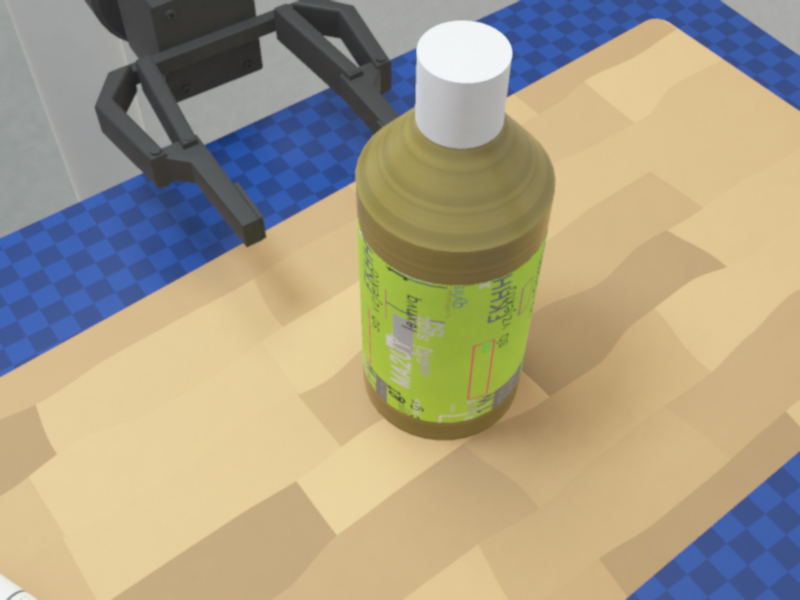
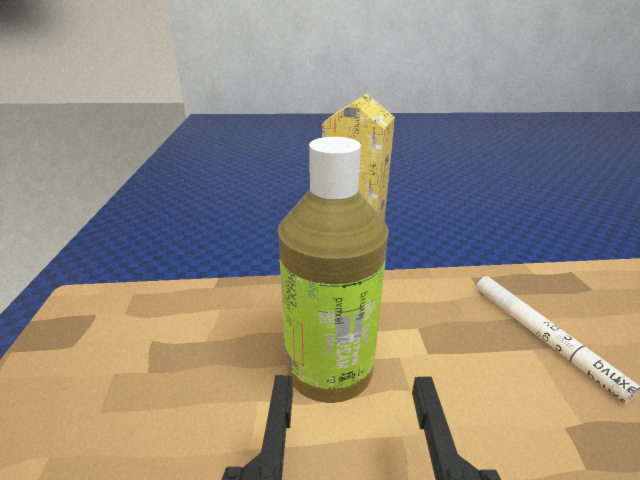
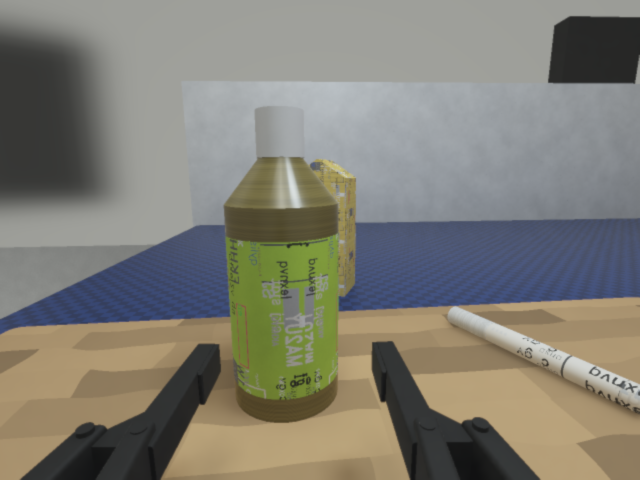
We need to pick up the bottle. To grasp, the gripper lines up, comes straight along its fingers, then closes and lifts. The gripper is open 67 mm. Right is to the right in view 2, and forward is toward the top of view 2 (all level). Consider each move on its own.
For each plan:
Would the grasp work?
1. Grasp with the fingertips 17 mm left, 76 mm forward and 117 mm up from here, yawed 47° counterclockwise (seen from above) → Yes
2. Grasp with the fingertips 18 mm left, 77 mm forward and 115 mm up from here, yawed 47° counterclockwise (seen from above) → Yes
